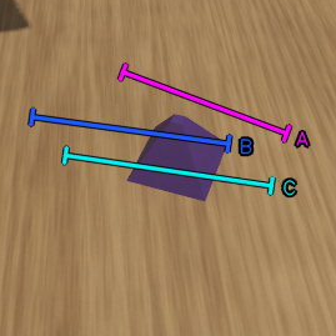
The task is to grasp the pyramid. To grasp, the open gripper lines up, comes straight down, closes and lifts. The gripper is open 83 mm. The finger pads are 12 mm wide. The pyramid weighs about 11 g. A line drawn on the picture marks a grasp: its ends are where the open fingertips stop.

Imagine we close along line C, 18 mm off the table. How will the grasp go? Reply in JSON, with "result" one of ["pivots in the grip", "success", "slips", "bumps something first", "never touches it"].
{"result": "never touches it"}
